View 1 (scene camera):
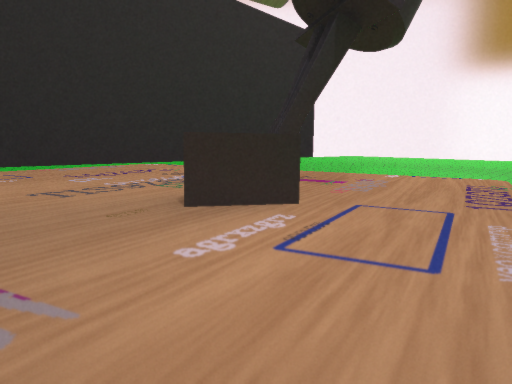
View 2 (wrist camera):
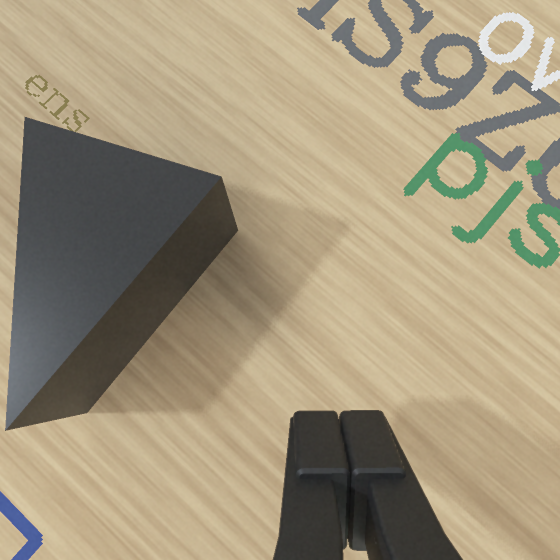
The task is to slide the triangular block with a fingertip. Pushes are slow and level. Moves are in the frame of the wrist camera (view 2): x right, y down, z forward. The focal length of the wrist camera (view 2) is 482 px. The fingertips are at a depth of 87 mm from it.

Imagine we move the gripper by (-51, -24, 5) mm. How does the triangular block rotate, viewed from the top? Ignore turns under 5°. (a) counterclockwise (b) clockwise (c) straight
b

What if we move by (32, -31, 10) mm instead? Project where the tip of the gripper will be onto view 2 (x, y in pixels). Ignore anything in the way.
(488, 274)

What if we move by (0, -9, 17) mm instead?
(328, 374)
